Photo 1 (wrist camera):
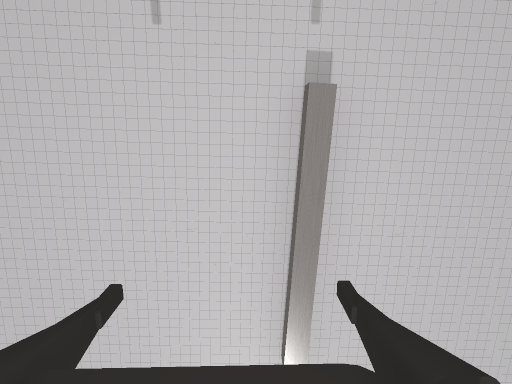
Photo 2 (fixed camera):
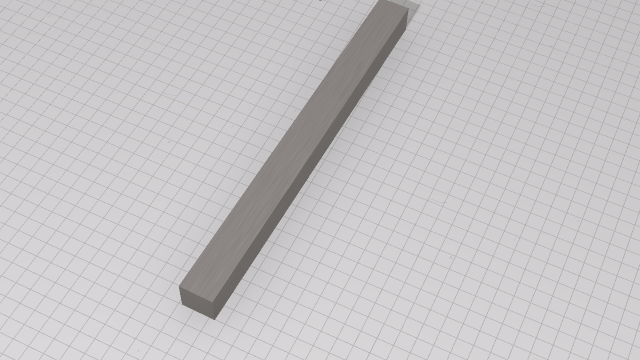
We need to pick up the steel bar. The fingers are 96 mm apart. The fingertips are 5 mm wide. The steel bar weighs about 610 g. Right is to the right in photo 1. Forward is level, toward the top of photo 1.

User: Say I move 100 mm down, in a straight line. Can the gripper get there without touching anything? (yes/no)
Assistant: no
